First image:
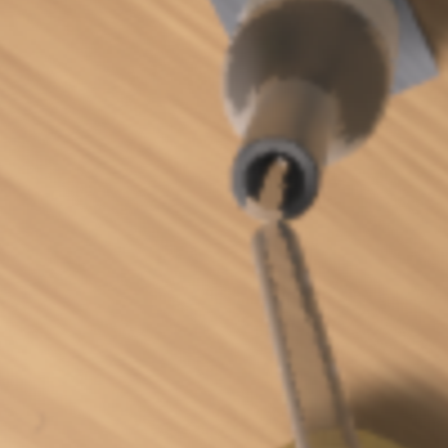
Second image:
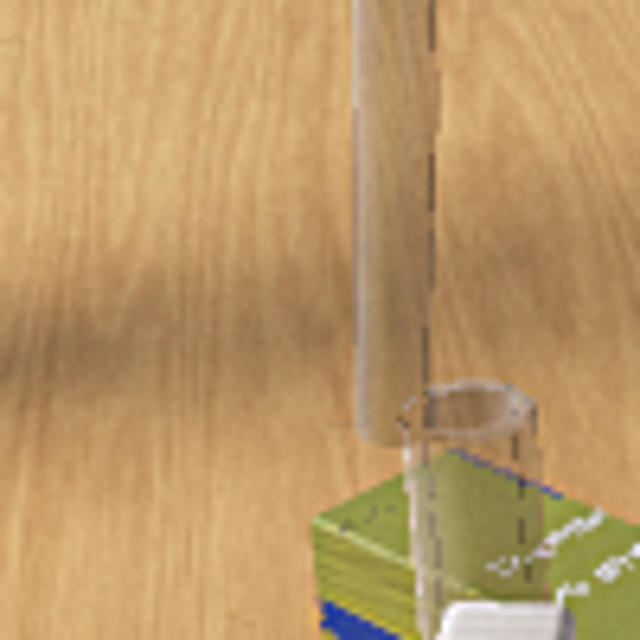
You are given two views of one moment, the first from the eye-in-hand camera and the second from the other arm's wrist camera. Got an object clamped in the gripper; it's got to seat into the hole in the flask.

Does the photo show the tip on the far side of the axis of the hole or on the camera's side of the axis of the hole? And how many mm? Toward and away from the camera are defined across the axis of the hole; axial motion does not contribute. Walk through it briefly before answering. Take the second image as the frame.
The second image: tip at (392,427), hole at (468,408)
The first image: tip at (275,245), hole at (274,180)
Let g be the gap along the axis, d the offset away from the second image's camera, and s the offset to the right in the second image
s ≈ -5.7 mm
In the second image it looks -0.9 mm out along the axis: 0.9 g + 0.45 d + 0.01 s = -0.9
In the first image it looks 2.3 mm across the axis (right is positive): -0.94 d + 0.33 s = 2.3
Solving: g = 1.3 mm, d = -4.4 mm
Final answer: camera's side, 4.4 mm
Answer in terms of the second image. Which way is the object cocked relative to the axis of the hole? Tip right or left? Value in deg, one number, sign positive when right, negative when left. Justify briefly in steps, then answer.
Tip at (392,427)
30 mm back along its center line: (397,59)
If it were straight, that would be at (356,42)
The difference has a component of 39.9 px right
At about 14.63 px/mm, that's 39.9 / 14.63 = 2.7 mm
Its back end leans asin(2.7 / 30) = 5° that way, so its tip points left
Final answer: -5
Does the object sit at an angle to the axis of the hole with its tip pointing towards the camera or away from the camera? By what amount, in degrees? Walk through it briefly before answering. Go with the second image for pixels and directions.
If it were straight, the object would be seen about 63° from end-on
It's seen about 57° from end-on
Its back end leans 63 - 57 = 6° towards the camera, so its tip points away from the camera
Final answer: away, 6 deg
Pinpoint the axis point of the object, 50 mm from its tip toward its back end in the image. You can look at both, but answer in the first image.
(312,385)
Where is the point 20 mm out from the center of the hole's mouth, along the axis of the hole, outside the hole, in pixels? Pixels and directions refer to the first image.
(260,227)
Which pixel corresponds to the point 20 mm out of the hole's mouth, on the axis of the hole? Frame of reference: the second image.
(448,163)
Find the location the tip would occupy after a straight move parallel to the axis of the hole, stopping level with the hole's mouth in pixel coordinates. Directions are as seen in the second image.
(394,442)
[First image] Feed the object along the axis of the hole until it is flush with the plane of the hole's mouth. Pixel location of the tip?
(276,242)
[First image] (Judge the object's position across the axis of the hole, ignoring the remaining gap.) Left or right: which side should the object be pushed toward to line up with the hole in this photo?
left
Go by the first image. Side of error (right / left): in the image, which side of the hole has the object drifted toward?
Right
